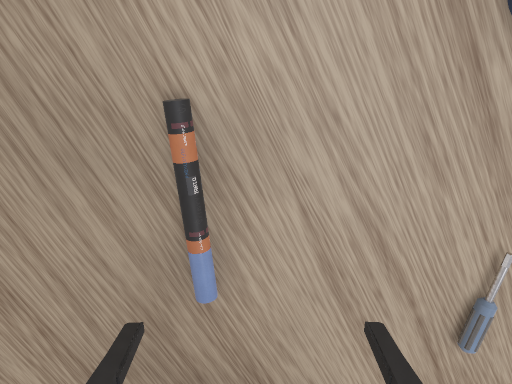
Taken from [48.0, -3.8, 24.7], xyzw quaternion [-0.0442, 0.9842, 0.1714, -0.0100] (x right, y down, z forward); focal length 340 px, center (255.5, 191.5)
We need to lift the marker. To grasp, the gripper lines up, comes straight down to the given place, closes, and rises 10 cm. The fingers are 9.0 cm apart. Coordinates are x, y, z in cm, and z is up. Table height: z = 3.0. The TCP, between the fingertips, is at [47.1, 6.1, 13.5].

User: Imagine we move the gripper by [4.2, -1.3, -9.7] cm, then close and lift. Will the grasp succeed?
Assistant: Yes

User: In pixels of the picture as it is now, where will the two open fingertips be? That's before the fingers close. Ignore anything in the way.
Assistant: [123, 201] and [260, 201]

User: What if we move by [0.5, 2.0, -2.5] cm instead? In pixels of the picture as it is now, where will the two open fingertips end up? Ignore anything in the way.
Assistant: [150, 322] and [331, 321]

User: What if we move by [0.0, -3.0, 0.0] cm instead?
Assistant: [142, 263] and [379, 263]

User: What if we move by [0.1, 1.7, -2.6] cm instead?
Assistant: [159, 317] and [340, 317]

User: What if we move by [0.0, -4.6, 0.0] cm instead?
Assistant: [141, 224] and [389, 224]

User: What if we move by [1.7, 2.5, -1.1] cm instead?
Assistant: [115, 349] and [309, 349]

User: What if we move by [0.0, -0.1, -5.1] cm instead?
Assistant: [172, 258] and [336, 258]

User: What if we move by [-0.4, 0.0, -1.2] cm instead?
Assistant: [160, 308] and [364, 307]

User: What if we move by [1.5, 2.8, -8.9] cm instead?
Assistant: [162, 265] and [294, 265]
